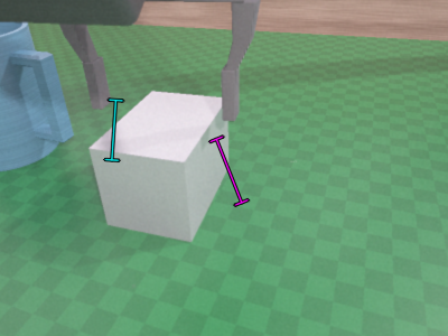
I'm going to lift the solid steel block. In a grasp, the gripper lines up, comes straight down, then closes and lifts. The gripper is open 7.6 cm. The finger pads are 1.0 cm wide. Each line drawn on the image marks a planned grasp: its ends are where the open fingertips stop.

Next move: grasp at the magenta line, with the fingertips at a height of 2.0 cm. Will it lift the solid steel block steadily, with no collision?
No.
